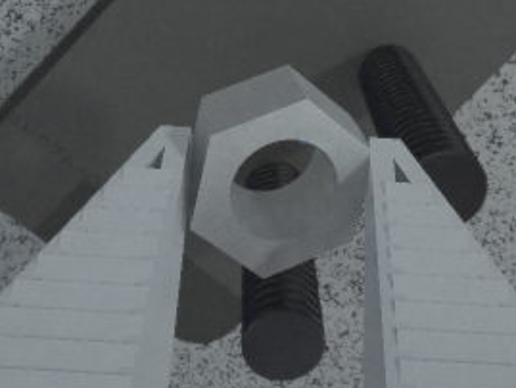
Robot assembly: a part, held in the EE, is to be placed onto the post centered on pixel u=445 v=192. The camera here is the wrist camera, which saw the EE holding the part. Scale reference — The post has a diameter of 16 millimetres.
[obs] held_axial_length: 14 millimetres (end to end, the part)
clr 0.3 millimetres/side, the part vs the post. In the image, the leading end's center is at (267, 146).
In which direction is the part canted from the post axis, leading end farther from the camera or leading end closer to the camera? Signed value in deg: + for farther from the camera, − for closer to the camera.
-3
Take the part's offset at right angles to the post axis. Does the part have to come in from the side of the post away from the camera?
No
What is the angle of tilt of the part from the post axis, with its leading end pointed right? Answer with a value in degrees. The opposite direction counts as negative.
-9
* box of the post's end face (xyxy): [405, 154, 485, 228]
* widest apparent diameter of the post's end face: 82 px
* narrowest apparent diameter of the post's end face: 72 px
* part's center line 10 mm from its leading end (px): (279, 178)
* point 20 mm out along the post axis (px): (481, 267)
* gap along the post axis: 2.4 mm
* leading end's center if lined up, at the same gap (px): (449, 199)
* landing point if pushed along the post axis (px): (267, 139)
